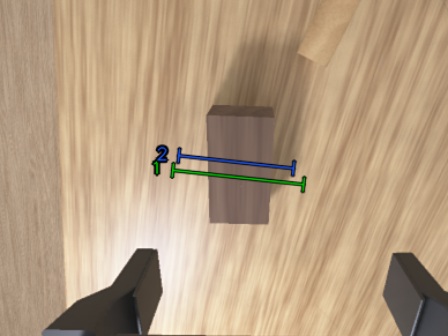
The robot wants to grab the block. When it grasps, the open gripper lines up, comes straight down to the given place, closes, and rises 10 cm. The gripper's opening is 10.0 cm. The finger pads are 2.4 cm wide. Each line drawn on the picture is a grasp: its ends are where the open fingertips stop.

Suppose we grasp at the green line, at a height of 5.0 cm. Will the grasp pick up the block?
No
